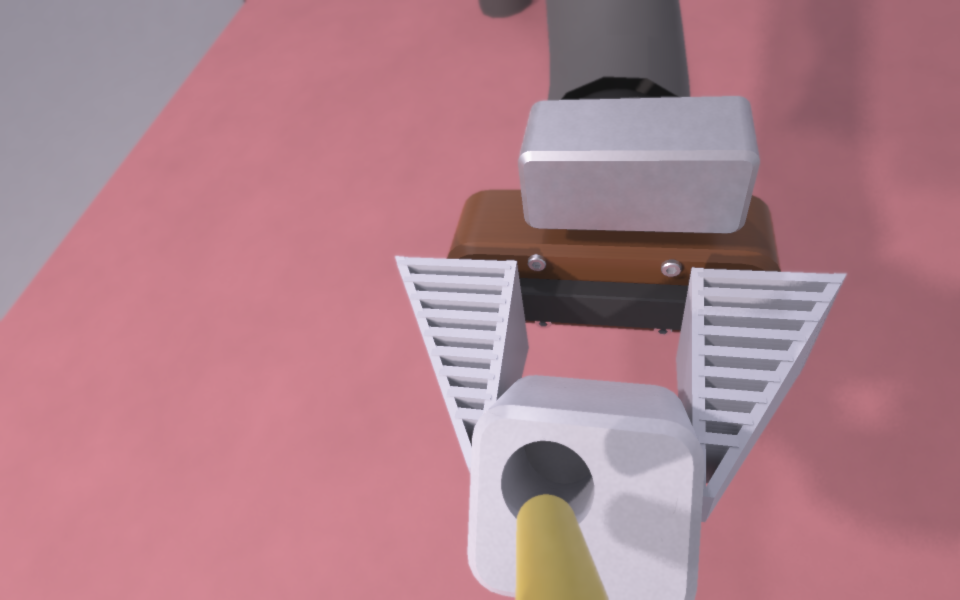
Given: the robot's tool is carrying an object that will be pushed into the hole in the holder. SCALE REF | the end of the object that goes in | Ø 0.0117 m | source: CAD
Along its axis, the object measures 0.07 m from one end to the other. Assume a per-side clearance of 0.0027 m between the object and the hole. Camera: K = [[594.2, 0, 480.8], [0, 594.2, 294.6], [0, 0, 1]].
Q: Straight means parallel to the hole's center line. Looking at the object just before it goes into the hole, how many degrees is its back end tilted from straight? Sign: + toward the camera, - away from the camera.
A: +4°
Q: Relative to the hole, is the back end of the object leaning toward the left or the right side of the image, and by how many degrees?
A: Toward the right side, 11 degrees
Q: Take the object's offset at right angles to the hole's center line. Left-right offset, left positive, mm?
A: -1.9 mm
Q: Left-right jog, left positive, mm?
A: 1.9 mm
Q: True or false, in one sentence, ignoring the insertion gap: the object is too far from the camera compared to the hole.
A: False, it is not too far from the camera.
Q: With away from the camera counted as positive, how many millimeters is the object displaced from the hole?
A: -0.7 mm
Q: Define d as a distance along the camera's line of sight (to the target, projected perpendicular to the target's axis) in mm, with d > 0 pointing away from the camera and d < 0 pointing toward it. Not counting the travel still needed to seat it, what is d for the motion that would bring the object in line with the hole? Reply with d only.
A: 0.7
